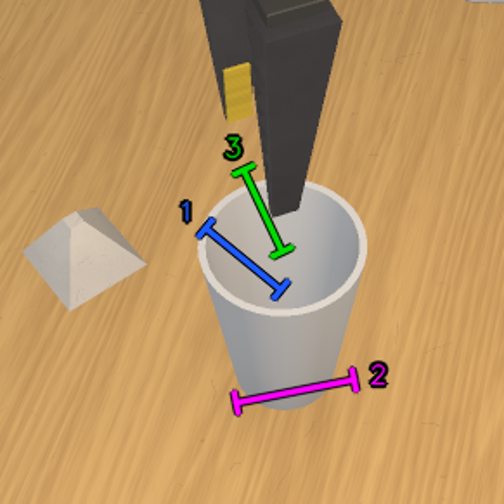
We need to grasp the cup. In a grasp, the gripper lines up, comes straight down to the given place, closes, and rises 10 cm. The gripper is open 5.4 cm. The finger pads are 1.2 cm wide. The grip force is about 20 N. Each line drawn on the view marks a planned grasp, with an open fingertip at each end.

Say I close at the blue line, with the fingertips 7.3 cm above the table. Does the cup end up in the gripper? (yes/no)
yes
